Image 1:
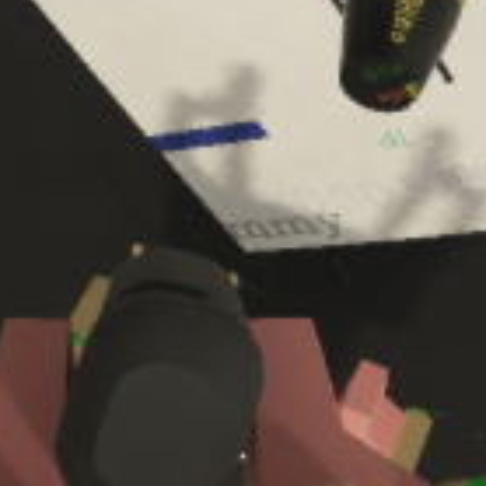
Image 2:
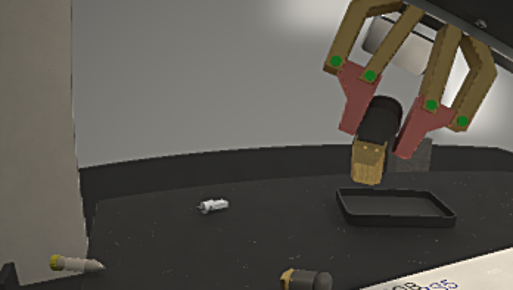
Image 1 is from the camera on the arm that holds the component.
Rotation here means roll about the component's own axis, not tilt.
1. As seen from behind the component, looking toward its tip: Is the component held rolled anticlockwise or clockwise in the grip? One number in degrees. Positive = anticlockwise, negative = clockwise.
-17
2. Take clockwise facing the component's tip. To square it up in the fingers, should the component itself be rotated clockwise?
Yes
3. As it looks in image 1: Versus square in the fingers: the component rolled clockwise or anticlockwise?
Clockwise
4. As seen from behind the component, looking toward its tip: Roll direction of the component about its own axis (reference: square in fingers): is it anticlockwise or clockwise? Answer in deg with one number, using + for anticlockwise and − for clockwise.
-17
